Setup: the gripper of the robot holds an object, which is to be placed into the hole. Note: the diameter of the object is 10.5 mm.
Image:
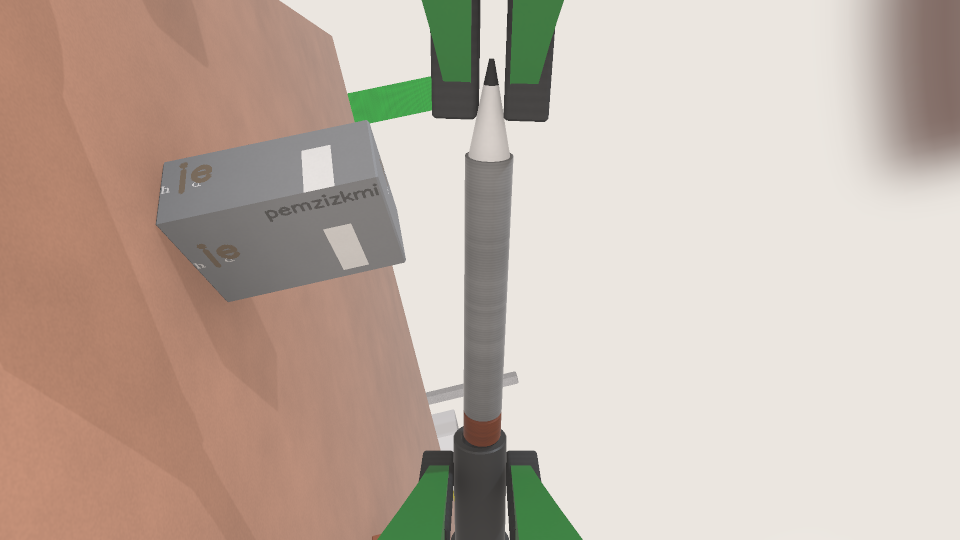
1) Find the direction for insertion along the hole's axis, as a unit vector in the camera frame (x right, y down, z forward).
[0.00, 0.95, 0.31]
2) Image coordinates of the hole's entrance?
(480, 436)
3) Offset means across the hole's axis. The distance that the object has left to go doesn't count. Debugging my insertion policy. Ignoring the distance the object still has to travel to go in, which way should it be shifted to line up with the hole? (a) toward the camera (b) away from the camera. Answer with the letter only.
b
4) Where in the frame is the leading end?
(481, 435)
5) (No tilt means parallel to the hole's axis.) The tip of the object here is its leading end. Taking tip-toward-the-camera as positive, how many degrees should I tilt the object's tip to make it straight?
10 degrees
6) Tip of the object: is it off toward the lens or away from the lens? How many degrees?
Away from the lens, 10°
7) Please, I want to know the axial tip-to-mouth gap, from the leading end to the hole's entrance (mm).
1.6 mm
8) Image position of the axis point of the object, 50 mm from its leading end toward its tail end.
(485, 280)
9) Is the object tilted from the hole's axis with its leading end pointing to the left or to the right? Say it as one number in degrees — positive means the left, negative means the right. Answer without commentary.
1
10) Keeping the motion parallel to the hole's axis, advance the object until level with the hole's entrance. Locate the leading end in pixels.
(481, 440)
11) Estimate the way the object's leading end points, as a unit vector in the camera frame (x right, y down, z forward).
[-0.02, 0.88, 0.47]
